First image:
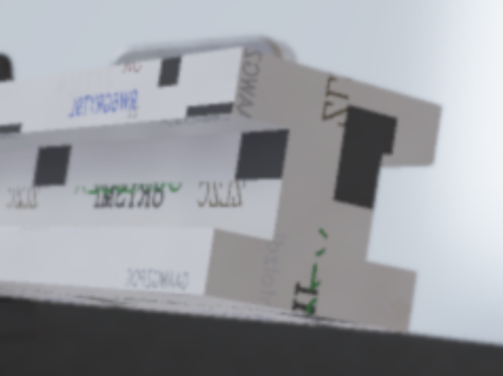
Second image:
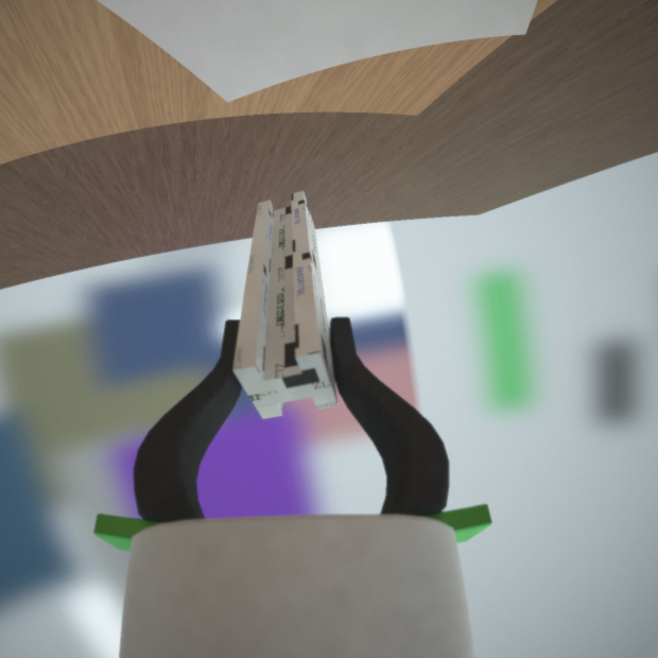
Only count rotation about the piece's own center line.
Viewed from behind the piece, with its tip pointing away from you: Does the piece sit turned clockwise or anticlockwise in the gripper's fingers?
Anticlockwise
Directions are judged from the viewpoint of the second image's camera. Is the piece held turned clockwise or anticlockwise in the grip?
Anticlockwise
